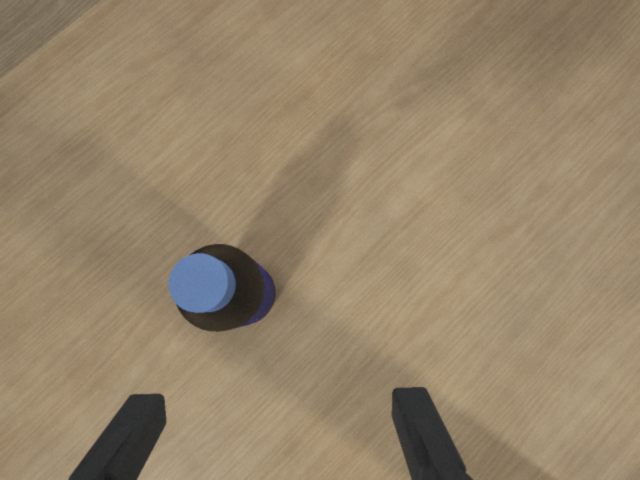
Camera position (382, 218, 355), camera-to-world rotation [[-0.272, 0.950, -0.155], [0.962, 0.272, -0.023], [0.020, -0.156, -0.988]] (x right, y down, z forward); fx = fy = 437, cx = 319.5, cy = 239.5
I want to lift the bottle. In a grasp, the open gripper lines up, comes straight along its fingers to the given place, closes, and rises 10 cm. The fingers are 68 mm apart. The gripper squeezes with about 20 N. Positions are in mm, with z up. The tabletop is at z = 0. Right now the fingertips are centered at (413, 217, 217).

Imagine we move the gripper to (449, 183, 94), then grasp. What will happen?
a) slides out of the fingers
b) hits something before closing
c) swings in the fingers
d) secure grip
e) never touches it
e
